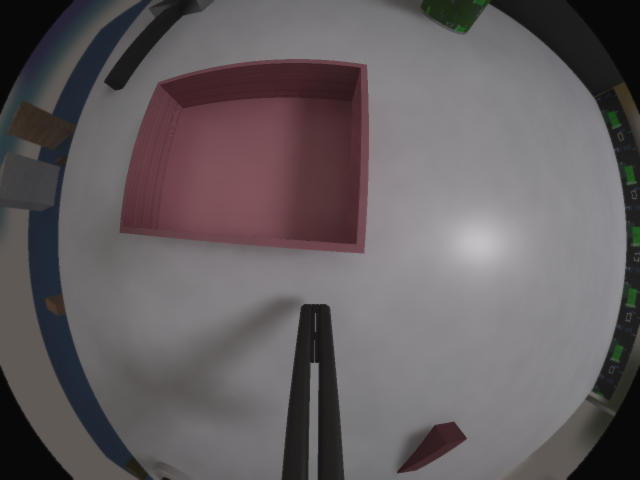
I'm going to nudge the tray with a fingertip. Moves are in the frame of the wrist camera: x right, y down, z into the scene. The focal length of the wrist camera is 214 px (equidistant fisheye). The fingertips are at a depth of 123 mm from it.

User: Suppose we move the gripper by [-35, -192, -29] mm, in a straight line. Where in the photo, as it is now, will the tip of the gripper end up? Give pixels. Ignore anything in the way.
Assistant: [266, 25]

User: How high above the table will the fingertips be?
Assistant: 44 mm

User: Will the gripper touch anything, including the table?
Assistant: Yes
